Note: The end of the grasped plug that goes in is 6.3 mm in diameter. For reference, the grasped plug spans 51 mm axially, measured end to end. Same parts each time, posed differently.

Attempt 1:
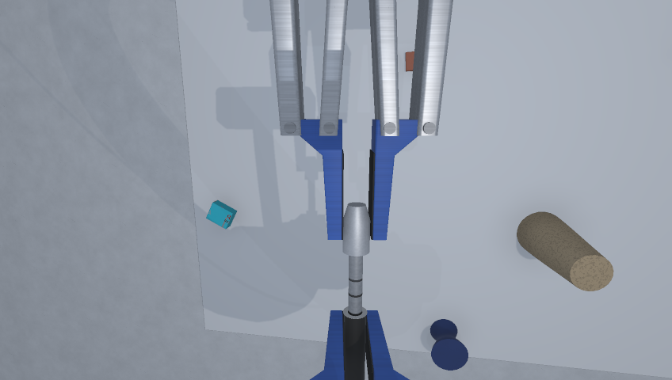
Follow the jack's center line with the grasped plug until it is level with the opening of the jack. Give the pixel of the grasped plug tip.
[355, 311]
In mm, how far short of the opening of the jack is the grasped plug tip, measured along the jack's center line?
0 mm

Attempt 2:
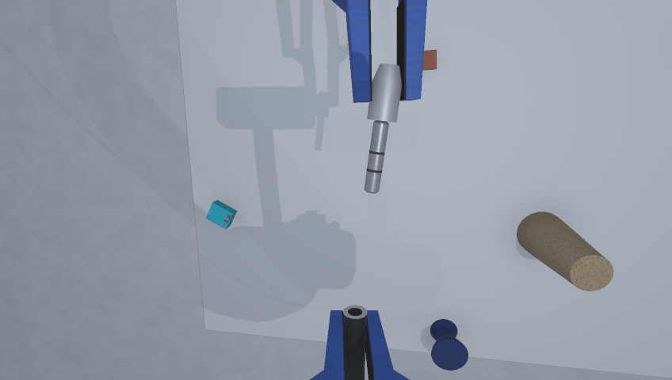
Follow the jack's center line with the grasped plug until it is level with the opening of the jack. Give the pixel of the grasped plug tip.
[368, 312]
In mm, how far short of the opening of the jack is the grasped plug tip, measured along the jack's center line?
57 mm

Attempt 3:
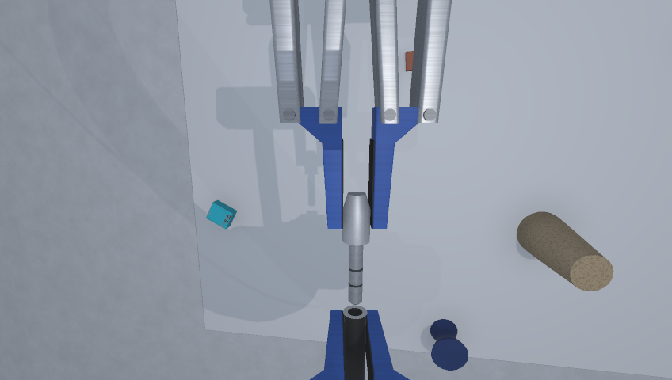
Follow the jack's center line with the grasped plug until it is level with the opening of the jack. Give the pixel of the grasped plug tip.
[355, 311]
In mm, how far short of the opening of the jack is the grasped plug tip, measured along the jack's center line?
5 mm

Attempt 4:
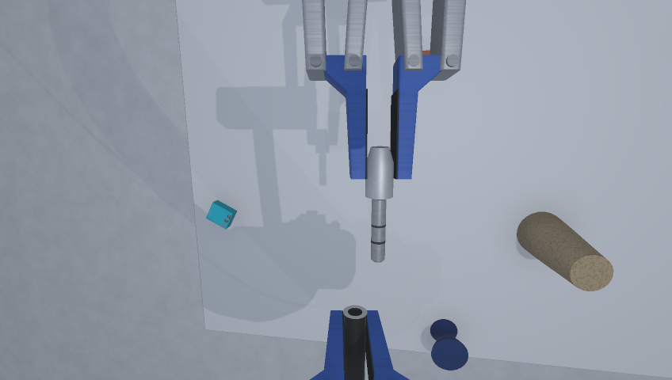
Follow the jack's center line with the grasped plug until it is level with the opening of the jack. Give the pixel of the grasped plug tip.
[376, 309]
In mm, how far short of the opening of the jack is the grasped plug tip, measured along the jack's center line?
24 mm

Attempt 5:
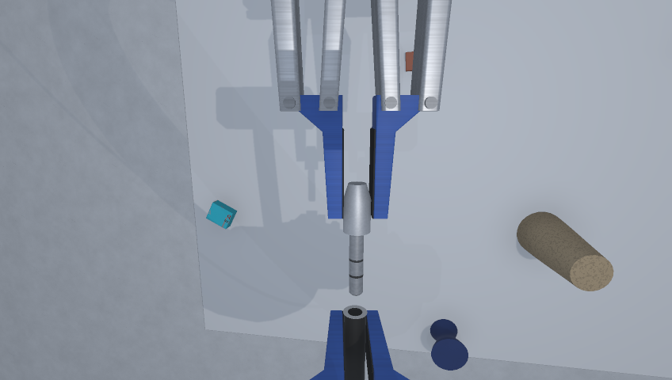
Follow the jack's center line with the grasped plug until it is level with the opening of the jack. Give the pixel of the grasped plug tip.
[355, 311]
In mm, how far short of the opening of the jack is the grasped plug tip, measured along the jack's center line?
9 mm

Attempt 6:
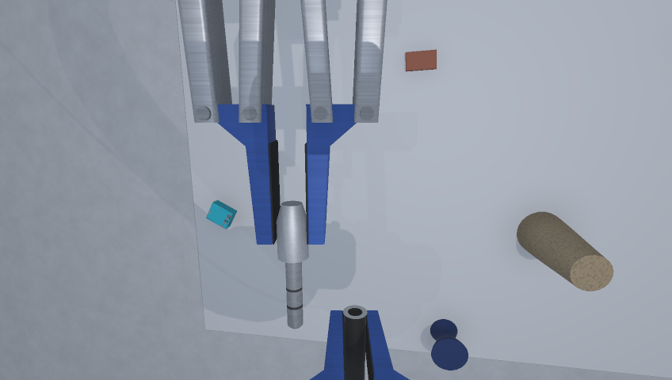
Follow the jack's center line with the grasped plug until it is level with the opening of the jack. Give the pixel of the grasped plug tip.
[295, 337]
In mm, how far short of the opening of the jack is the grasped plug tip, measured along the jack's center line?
6 mm

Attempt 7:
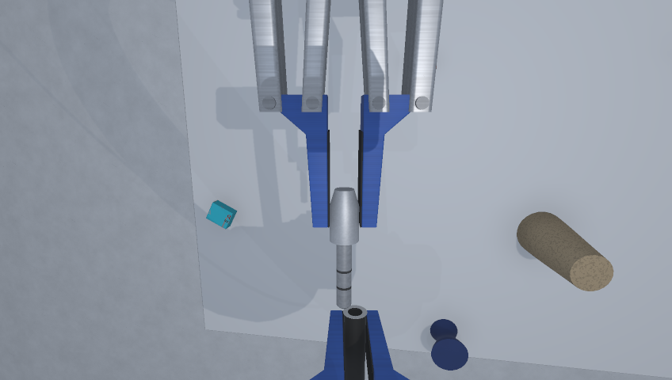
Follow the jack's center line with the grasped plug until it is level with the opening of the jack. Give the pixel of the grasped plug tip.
[343, 324]
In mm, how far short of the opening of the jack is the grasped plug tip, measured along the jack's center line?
9 mm

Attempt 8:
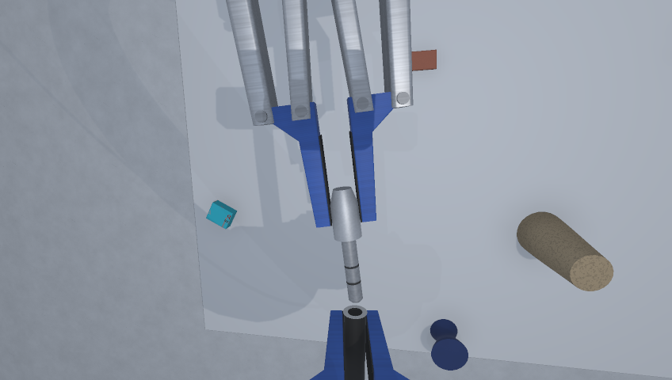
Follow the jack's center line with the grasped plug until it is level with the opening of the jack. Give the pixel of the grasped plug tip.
[355, 316]
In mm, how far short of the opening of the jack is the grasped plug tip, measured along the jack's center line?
8 mm
